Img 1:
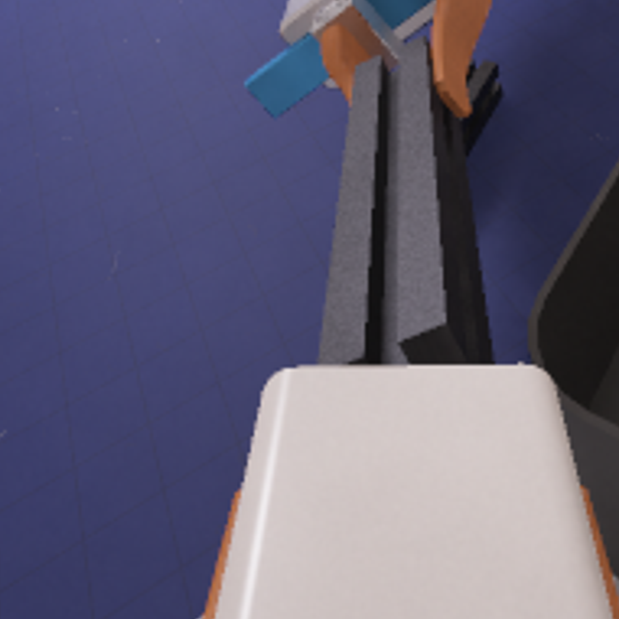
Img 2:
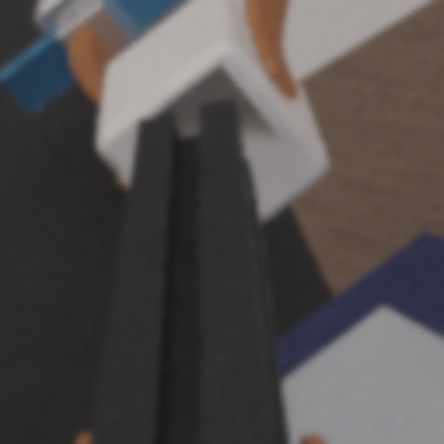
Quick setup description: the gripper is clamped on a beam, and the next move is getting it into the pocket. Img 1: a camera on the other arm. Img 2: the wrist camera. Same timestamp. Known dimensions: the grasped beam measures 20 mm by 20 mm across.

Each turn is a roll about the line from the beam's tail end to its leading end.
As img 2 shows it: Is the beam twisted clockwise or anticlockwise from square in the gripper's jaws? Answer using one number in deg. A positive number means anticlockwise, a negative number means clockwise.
13

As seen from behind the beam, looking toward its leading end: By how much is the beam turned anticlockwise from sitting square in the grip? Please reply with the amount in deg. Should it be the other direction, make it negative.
13

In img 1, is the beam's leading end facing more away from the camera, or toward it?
toward
